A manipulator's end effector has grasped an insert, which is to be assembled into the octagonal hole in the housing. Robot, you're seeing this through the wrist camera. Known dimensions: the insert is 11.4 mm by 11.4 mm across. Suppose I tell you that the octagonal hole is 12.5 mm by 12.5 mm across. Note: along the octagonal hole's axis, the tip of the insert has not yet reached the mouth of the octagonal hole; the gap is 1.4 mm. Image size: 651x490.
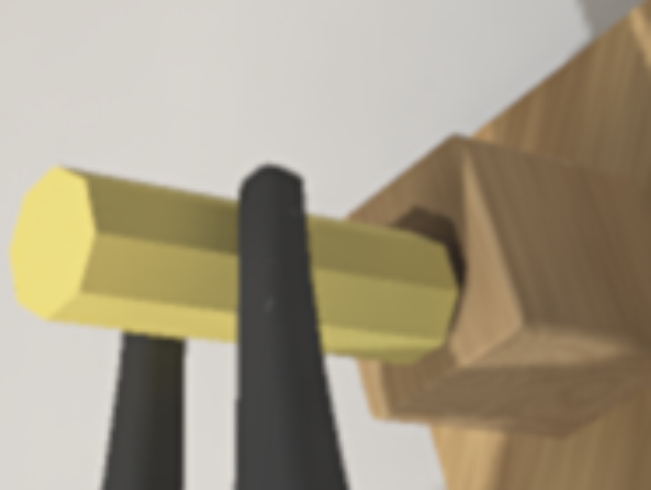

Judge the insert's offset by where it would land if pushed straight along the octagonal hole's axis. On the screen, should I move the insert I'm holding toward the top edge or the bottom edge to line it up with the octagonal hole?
top
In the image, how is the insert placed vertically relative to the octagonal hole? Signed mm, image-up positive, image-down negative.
-2 mm
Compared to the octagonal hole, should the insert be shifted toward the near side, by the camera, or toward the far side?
Toward the far side, 1 mm.
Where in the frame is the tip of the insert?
[410, 298]
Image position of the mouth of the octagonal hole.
[413, 276]
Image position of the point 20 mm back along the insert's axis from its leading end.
[243, 272]
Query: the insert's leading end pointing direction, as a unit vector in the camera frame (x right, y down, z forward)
[0.77, 0.20, 0.61]
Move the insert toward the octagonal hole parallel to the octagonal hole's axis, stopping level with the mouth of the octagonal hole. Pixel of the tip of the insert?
[420, 299]
